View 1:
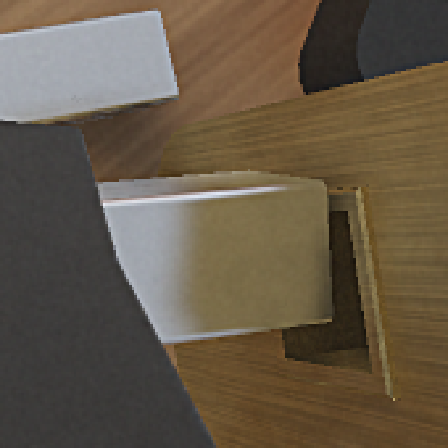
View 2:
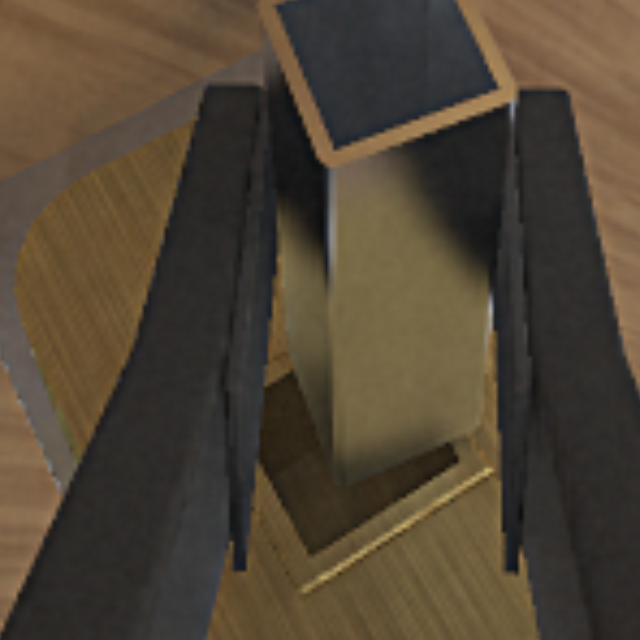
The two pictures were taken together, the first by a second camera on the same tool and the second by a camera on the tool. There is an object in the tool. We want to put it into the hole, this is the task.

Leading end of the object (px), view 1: (285, 242)
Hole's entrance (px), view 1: (314, 288)
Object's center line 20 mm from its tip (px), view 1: (127, 259)
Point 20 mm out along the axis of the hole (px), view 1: (149, 308)
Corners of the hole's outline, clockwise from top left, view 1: (265, 215), (347, 210), (372, 374), (285, 358)
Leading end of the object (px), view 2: (382, 384)
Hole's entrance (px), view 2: (344, 434)
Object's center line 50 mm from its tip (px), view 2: (384, 135)
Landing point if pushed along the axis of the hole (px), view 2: (383, 393)
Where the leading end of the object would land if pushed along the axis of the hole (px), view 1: (300, 240)
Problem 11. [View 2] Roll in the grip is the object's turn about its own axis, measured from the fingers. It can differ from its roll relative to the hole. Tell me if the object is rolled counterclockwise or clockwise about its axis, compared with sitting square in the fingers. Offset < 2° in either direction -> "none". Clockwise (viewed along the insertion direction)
Counterclockwise
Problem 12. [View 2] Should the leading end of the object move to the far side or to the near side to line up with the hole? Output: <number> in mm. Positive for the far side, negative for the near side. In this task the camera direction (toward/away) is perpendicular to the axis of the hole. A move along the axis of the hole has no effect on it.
-3.4
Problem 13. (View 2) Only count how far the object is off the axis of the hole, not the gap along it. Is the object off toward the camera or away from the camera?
away from the camera
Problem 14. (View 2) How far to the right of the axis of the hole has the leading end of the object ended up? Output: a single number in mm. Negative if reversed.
4.2
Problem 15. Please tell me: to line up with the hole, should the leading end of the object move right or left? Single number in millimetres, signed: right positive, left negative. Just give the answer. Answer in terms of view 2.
-4.2
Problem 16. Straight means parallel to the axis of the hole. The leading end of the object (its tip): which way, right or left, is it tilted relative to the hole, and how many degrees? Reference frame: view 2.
Left, 2°
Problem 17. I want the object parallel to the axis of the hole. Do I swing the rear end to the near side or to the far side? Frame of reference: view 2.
Far side
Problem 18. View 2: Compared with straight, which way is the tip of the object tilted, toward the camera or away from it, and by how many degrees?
Away from the camera, 4°
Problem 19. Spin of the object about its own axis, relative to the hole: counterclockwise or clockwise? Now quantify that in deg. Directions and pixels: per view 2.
Clockwise, 9°
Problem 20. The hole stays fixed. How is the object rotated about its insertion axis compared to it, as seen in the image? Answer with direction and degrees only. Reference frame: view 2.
clockwise 9 degrees
